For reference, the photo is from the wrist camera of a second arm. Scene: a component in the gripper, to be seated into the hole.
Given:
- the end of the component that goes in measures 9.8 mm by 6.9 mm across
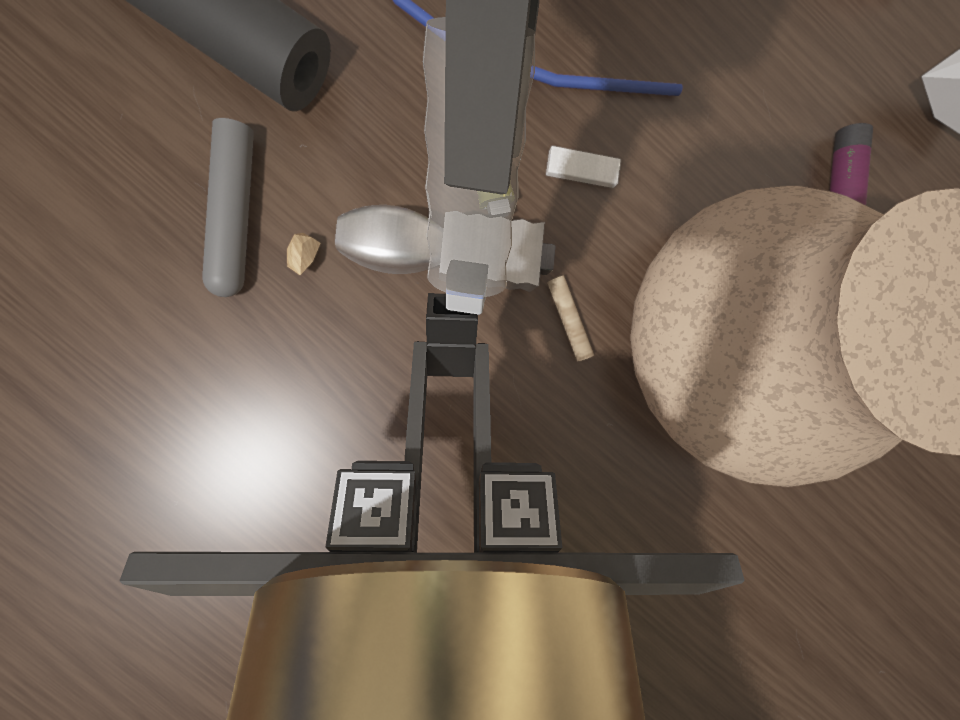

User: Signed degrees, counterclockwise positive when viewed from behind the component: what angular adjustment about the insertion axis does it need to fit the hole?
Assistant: +10
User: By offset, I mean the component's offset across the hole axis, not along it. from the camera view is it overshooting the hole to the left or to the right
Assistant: to the right
